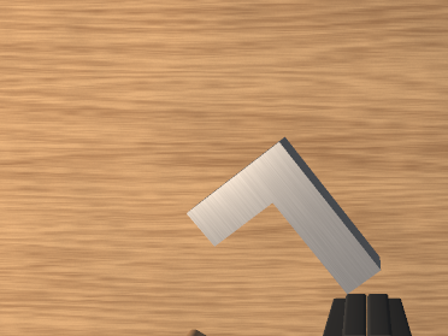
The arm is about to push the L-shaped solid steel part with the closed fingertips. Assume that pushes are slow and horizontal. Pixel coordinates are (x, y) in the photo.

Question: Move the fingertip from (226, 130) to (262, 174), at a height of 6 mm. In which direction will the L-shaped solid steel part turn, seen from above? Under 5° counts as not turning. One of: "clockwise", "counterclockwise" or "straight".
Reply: straight
